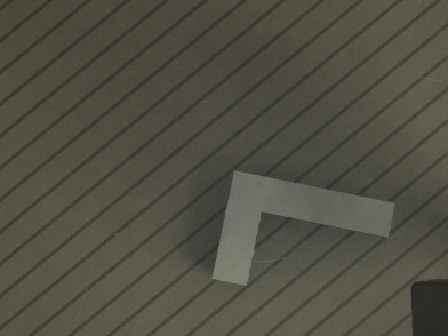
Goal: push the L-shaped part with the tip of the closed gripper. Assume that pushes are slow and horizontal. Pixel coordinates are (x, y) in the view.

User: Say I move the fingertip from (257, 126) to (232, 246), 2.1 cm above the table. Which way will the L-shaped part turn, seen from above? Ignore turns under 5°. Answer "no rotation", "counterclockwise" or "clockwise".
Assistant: counterclockwise
